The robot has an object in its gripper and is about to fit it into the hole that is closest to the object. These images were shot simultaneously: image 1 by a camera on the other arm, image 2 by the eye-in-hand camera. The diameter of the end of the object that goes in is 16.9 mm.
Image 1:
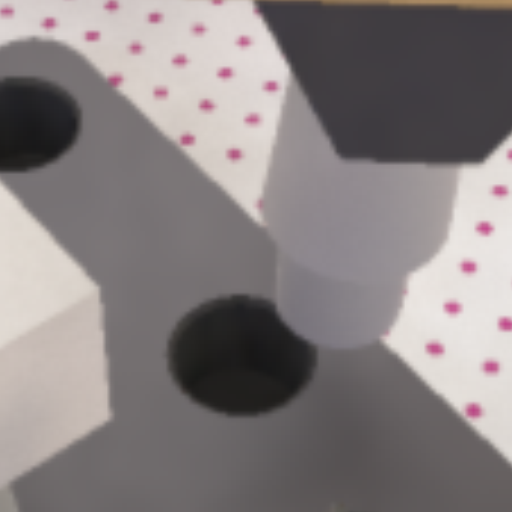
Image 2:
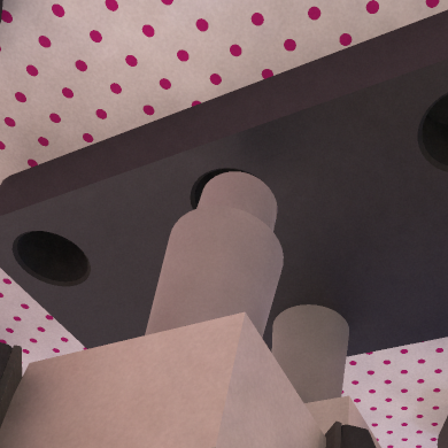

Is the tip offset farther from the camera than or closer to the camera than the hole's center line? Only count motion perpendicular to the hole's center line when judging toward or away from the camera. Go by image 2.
closer
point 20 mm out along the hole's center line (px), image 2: (221, 261)
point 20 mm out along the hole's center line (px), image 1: (245, 264)
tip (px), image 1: (336, 301)
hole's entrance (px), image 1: (241, 354)
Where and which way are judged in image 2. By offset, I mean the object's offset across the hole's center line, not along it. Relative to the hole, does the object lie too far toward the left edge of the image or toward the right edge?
It lies too far toward the right edge.
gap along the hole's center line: 13.6 mm
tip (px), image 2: (239, 203)
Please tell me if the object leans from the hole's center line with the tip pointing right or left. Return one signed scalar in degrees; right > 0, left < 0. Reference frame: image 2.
+2.7
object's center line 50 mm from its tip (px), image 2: (192, 378)
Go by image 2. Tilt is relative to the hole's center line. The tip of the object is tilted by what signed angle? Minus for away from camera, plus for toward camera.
-3.5°
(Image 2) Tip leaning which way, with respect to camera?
Away from the camera.
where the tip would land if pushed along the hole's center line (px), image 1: (329, 361)
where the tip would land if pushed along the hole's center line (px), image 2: (247, 165)
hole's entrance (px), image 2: (233, 204)
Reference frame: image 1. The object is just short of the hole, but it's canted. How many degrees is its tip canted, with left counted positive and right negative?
+3.1°
